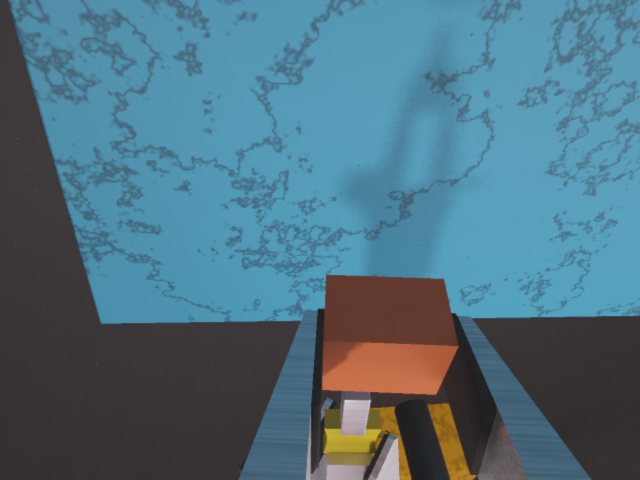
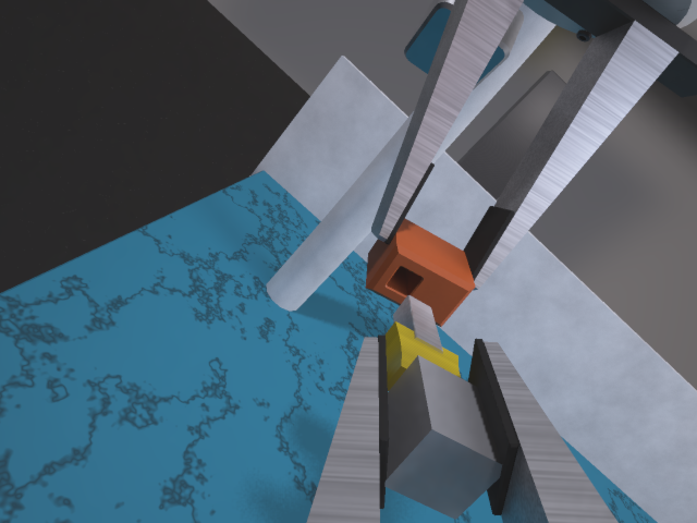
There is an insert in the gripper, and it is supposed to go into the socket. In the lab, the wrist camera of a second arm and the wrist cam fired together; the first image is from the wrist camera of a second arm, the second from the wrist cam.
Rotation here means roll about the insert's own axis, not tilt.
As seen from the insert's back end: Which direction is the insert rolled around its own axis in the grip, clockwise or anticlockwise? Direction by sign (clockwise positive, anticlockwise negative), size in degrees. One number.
30.5
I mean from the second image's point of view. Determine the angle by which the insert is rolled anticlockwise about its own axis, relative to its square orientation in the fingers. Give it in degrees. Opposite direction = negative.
-30.5
